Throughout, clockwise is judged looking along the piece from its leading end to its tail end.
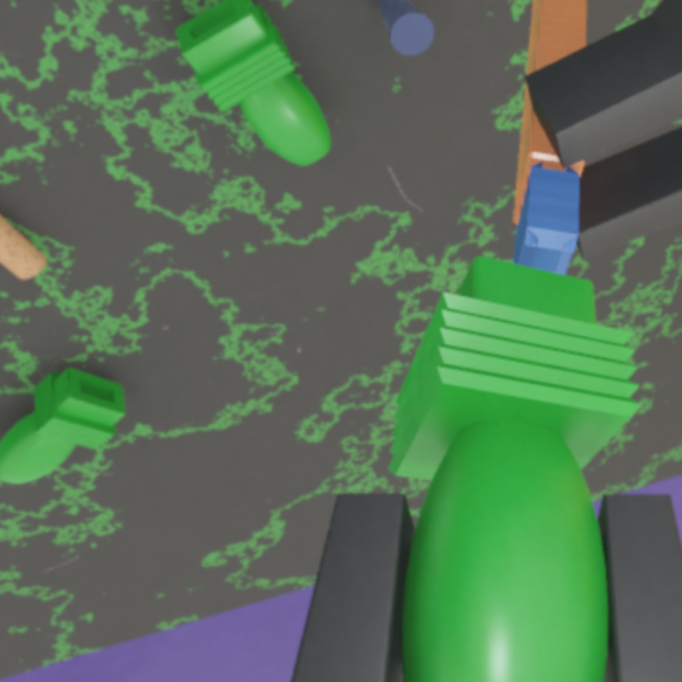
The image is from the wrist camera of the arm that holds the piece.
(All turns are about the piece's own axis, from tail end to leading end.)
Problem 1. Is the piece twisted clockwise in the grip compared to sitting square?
No
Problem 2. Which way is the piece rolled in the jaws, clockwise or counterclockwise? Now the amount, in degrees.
19 degrees counterclockwise
